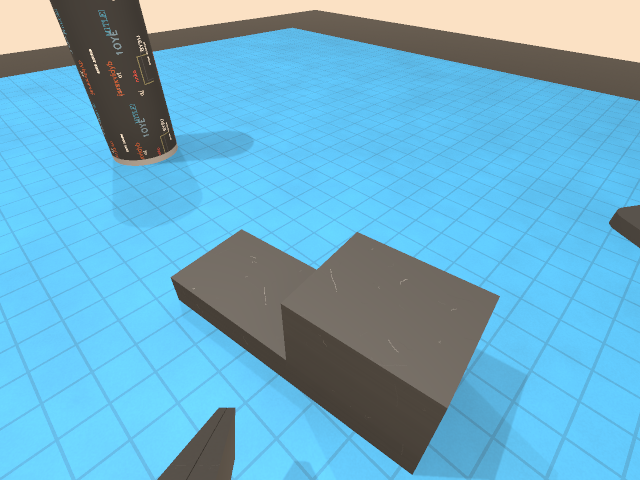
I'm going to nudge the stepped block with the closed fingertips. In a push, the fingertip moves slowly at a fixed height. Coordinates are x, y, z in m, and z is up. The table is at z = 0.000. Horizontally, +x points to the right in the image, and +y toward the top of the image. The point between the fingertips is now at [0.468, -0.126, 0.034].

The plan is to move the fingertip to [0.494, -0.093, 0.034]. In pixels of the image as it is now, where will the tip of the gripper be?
[317, 334]

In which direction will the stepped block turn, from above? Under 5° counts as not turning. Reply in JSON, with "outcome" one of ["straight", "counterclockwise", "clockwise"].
{"outcome": "straight"}

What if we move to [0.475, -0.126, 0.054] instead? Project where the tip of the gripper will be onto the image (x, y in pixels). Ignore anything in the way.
[243, 397]

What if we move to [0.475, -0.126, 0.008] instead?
[260, 462]

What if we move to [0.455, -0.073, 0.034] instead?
[222, 291]

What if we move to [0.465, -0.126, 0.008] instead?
[231, 461]
